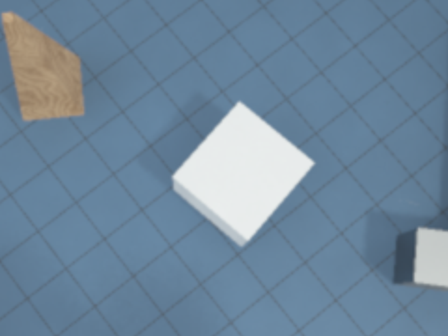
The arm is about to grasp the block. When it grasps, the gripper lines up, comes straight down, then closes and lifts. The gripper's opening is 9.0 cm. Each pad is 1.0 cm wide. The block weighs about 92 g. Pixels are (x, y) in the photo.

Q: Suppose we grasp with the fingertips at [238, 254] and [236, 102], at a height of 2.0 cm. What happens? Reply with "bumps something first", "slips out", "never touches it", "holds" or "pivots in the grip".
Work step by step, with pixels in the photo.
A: Way in: clear.
The fingers overlap it by 1.3 cm from their tips.
Width at the pads: 7.8 cm
Once gripped, the pads press on it head-on.
Weight: about 92 g
Center of mass: [240, 177], 0.2 cm horizontally from the middle of where it's gripped
The pads can hold that.
Answer: holds
